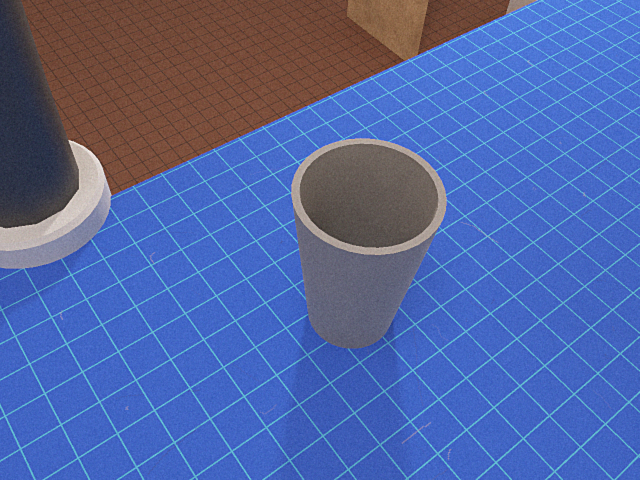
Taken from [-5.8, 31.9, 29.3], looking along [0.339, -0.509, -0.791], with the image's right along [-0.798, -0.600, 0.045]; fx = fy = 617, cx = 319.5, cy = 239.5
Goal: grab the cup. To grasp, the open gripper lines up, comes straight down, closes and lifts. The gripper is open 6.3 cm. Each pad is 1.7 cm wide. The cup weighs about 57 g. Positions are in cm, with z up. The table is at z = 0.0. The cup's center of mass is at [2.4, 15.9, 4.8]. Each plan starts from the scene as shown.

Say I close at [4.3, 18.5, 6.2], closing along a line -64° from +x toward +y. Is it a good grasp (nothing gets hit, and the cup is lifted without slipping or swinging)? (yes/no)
no

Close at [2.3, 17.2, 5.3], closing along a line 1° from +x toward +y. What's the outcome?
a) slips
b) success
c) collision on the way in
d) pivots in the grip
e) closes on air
c
